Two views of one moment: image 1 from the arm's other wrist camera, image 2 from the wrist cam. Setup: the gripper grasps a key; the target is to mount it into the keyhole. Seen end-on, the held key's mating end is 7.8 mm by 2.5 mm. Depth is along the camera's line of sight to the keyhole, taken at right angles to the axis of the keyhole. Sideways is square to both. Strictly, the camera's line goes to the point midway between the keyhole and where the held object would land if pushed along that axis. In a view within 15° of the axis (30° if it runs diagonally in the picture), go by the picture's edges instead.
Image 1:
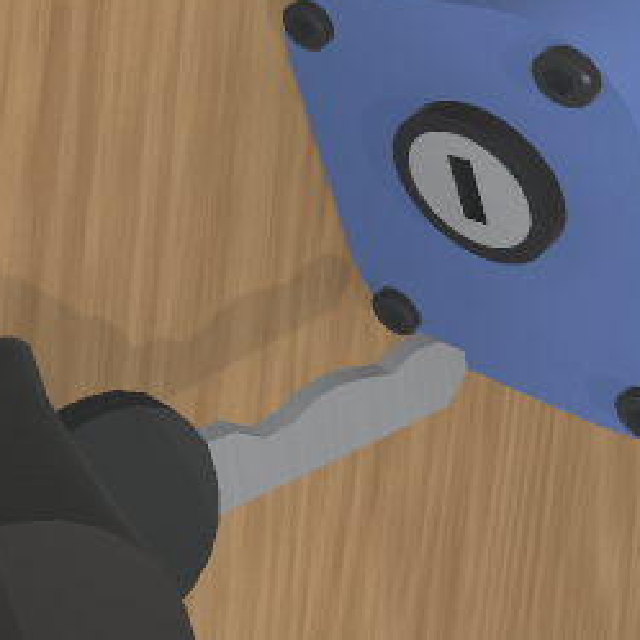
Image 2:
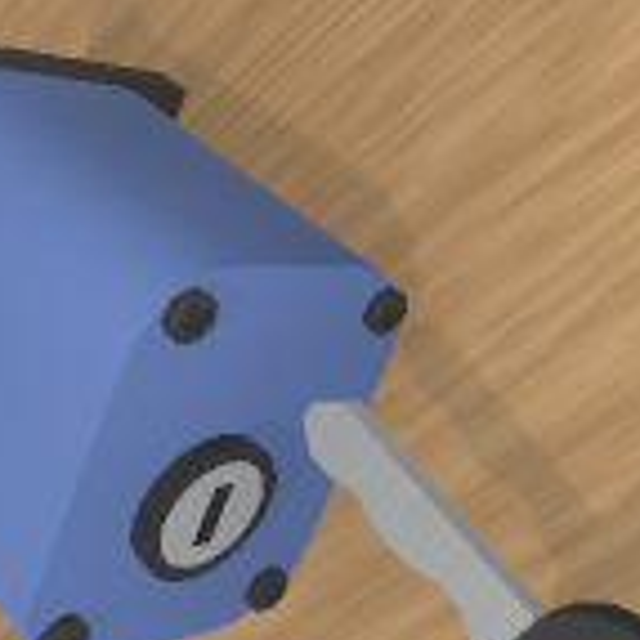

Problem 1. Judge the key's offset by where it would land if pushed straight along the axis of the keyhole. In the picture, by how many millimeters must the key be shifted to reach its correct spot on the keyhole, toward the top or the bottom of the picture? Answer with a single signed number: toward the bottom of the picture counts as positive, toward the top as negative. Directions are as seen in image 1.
-11 mm
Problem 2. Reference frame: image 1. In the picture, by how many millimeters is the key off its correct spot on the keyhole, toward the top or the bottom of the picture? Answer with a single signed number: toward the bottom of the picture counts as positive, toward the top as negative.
+11 mm
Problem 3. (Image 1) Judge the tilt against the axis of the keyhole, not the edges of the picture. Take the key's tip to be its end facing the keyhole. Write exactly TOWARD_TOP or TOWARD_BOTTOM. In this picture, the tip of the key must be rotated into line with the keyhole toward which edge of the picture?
TOWARD_TOP
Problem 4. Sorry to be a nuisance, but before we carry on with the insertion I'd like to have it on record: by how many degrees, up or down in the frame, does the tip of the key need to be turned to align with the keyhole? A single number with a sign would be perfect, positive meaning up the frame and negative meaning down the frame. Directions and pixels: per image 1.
+14.1°
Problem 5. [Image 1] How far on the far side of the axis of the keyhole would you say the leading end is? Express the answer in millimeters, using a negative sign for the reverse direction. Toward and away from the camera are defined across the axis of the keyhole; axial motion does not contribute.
14
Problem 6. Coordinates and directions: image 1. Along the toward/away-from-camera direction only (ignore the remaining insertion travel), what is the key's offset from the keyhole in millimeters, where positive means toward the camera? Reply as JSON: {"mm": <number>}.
{"mm": -14}
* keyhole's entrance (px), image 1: (467, 189)
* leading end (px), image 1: (456, 357)
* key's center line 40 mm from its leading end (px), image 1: (135, 505)
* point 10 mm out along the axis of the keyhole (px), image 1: (405, 244)
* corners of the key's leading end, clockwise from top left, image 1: (445, 342), (464, 351), (466, 372), (448, 362)
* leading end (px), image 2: (316, 407)
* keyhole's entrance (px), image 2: (213, 514)
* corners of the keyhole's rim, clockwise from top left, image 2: (216, 485), (234, 482), (210, 542), (191, 546)
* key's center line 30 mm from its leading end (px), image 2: (505, 623)
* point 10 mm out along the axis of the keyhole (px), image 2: (268, 568)
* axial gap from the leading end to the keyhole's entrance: 6 mm
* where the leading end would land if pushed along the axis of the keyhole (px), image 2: (279, 376)
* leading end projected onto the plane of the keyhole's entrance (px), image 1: (492, 322)
